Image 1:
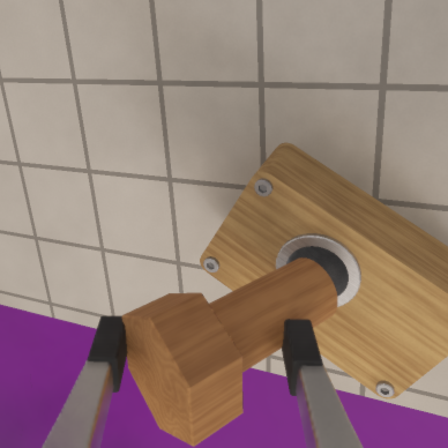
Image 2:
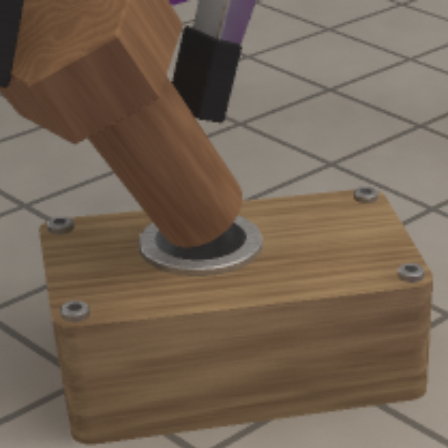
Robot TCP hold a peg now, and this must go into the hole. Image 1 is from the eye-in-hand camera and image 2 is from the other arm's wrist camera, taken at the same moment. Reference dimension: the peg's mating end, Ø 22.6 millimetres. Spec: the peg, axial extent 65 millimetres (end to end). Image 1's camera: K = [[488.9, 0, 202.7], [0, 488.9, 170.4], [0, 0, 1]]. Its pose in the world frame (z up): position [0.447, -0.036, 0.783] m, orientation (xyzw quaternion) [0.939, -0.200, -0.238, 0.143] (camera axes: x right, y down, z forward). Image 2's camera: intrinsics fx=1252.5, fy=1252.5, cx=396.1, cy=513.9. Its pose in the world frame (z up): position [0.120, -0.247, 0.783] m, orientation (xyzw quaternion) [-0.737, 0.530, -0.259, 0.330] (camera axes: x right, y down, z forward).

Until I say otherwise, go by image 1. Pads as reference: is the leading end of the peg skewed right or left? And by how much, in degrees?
53° right
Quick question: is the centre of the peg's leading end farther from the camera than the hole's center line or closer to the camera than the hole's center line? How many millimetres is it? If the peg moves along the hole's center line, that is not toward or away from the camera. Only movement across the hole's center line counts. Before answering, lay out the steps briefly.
Image 1: leading end at (312, 288), hole at (316, 273)
Image 2: leading end at (201, 209), hole at (200, 237)
Let g be the gap along the axis, d the offset away from image 1's camera, and s the offset to the right in image 1
s ≈ 0.3 mm
In image 1 it looks 5.3 mm out along the axis: 0.57 g + 0.82 d = 5.3
In image 2 it looks 6.7 mm out along the axis: 0.88 g - 0.43 d + 0.19 s = 6.7
Solving: g = 8.0 mm, d = 0.9 mm
=> 0.9 mm farther
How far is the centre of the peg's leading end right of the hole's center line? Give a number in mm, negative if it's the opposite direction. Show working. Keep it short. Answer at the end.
Leading end at (312, 288), hole at (316, 273)
Gap along the axis ≈ 8.0 mm
Pushed straight in, it lands at (316, 275)
Its miss has a component of 0.8 px right
Scale that way ≈ 2.85 px/mm
Offset = 0.8 / 2.85 = 0.3 mm
=> 0.3
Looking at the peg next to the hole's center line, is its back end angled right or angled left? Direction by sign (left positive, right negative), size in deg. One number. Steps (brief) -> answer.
Leading end at (312, 288)
50 mm back along its center line: (197, 353)
If it were straight, that would be at (274, 395)
The difference has a component of 89.5 px left
At about 3.63 px/mm, that's 89.5 / 3.63 = 24.7 mm
Its back end leans asin(24.7 / 50) = 30° that way, so its leading end points right
=> 30
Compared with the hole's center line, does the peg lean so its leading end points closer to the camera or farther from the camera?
Closer
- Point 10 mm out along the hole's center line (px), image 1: (310, 289)
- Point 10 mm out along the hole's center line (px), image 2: (197, 201)
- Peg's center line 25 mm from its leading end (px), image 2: (151, 141)
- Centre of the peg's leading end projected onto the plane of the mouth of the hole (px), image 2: (203, 238)
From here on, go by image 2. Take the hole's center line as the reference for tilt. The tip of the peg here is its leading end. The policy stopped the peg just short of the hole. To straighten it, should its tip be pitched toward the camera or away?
Its tip should be pitched toward the camera.
